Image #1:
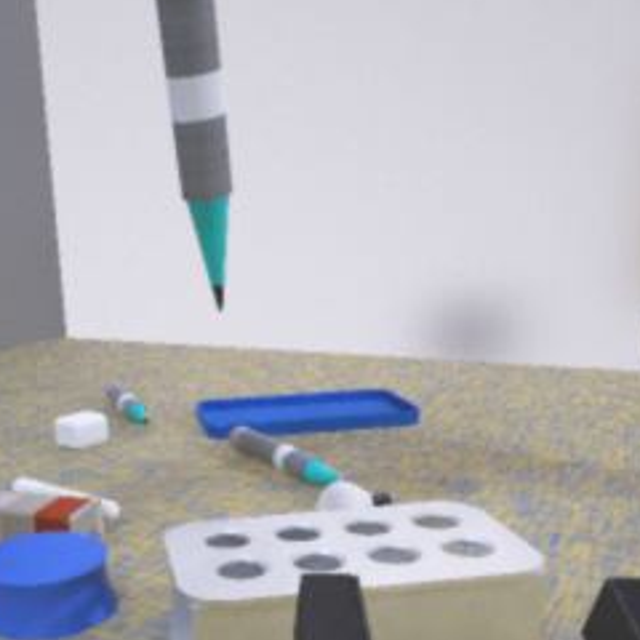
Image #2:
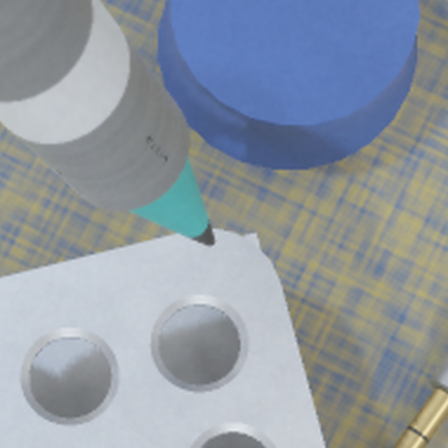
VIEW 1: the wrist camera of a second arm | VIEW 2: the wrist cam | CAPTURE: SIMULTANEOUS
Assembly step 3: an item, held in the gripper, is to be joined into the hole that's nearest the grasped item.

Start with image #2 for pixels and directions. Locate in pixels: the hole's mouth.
(199, 343)

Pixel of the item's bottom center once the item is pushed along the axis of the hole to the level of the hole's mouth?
(203, 342)

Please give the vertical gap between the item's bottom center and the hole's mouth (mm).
89.8 mm

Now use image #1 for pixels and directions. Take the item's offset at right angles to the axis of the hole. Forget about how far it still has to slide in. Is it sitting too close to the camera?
No

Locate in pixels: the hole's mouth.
(226, 538)

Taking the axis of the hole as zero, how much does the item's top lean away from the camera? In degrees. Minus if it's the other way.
-16

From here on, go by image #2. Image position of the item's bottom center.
(210, 241)

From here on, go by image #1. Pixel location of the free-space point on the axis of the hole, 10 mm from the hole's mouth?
(226, 515)

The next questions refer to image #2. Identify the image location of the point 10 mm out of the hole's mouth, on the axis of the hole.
(200, 335)

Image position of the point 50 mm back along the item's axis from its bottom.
(103, 122)

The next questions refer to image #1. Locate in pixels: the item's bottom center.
(220, 310)

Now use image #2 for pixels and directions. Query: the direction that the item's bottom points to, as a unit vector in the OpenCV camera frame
[0.28, 0.20, 0.94]

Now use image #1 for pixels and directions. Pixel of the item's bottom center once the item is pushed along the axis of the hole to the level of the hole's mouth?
(226, 537)
